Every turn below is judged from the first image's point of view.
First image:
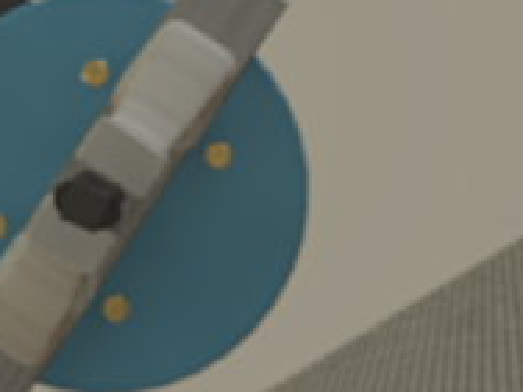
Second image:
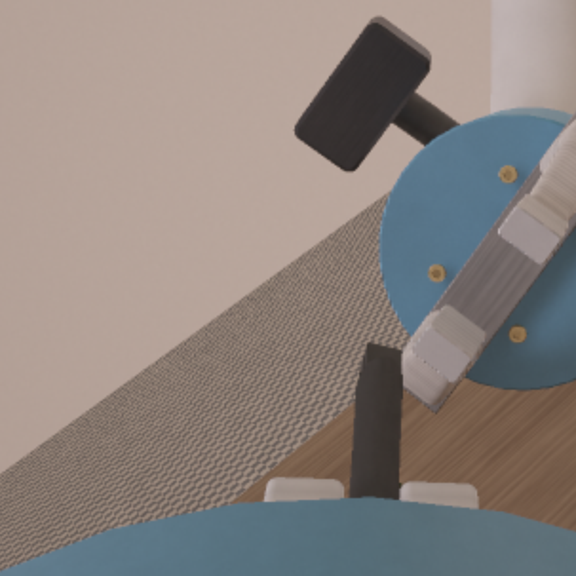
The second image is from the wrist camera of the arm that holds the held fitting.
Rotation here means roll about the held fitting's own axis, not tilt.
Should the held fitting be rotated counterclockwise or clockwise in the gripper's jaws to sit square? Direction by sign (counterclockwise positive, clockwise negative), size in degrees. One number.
-12
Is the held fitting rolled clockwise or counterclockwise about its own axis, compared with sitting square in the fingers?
Counterclockwise
